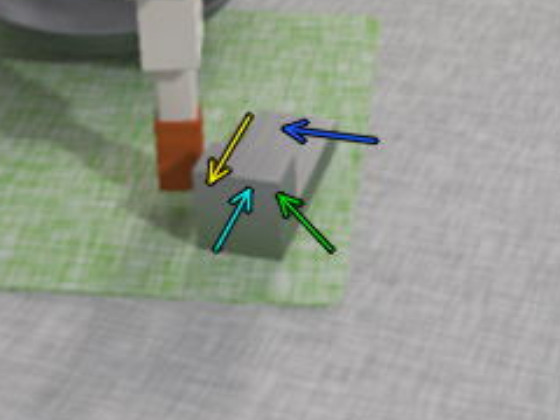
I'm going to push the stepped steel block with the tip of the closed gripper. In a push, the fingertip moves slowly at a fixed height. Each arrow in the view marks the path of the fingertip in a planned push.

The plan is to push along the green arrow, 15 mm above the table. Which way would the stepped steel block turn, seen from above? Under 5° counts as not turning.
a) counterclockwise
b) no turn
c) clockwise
c
